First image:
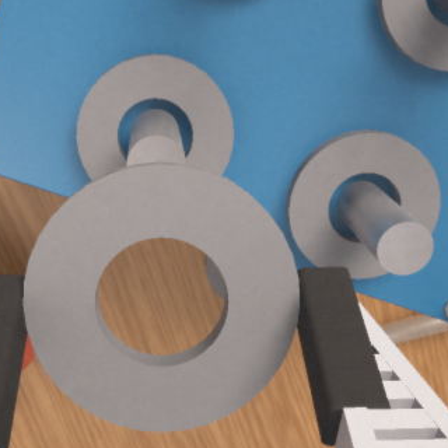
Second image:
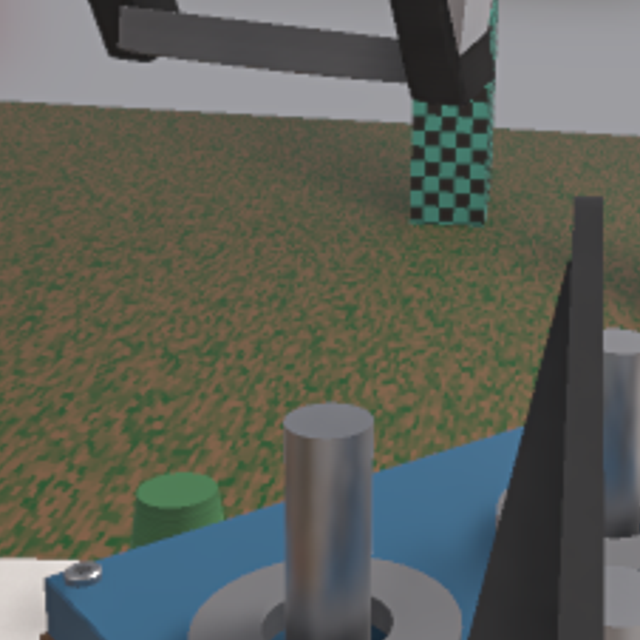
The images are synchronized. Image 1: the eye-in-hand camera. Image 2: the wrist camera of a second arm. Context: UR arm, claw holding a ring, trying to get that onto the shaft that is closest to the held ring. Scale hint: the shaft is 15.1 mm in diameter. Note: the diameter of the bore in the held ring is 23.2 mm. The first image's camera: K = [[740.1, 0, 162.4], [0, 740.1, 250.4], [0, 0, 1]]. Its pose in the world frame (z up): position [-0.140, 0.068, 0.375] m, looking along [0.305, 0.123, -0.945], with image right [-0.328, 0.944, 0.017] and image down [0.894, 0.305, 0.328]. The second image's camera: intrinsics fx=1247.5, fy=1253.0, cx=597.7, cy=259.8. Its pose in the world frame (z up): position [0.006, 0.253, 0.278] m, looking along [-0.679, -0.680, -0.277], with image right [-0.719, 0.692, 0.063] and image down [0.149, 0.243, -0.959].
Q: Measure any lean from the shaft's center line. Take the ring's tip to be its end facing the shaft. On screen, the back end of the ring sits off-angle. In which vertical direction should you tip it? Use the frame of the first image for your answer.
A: Down
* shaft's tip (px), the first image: x=156, y=164
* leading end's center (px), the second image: x=288, y=66
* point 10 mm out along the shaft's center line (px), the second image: x=329, y=365
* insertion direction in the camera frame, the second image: [-0.06, 0.96, 0.28]
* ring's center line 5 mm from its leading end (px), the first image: x=161, y=301
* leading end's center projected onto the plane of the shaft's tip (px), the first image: x=158, y=204
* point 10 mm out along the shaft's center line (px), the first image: x=156, y=173
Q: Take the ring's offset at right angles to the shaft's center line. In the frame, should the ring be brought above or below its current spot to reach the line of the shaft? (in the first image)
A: Above
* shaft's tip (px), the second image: x=329, y=420
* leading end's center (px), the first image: x=161, y=294
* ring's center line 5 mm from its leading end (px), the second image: x=291, y=33
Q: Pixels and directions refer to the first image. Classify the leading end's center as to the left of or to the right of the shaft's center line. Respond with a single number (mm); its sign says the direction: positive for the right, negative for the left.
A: +0.4
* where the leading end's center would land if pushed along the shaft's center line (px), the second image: x=290, y=441
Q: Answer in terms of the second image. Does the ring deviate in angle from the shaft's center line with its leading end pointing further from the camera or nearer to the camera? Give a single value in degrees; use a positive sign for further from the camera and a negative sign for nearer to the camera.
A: -6.3
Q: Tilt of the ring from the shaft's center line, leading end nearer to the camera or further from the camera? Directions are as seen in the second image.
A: nearer
